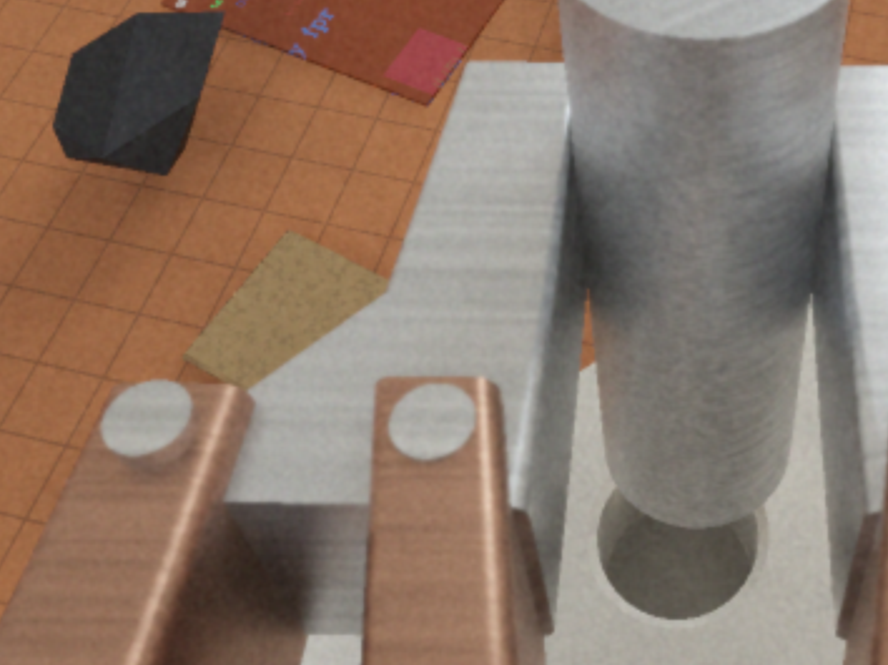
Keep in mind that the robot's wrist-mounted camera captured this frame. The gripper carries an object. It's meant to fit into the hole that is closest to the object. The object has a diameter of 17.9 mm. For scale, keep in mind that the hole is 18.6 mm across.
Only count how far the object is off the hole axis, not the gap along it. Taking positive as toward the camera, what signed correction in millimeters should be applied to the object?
+0.9 mm
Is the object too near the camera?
No
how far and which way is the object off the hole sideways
2.0 mm right
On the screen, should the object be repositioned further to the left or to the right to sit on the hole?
It should be repositioned further to the left.
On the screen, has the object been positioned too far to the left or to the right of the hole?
It has been positioned too far to the right.
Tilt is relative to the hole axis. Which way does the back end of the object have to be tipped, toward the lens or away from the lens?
Toward the lens
